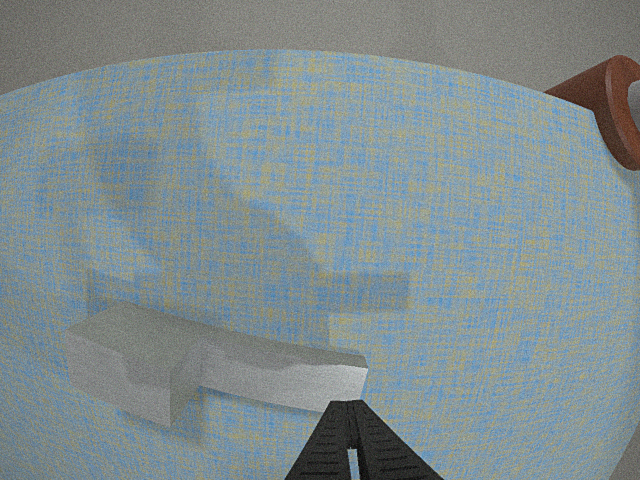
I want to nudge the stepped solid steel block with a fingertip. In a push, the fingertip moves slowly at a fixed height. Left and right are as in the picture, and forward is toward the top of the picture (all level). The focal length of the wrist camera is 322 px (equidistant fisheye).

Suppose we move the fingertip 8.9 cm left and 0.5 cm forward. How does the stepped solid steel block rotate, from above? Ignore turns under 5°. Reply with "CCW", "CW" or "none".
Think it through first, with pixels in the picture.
The push goes from [346, 405] to [154, 383].
In the picture, it goes mostly left.
The center of mass is at [181, 362]. Projected to the push's height, it's at [162, 382].
The push's line passes through the center of mass.
Pushing left, through the center of mass, slides it with almost no turn.
Answer: none

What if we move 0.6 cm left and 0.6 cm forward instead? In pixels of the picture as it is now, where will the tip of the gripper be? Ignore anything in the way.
[332, 394]

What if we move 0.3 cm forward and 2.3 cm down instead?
[343, 375]

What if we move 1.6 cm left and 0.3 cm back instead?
[309, 411]

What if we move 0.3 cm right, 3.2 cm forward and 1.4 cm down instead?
[351, 327]

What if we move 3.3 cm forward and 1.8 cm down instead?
[345, 323]
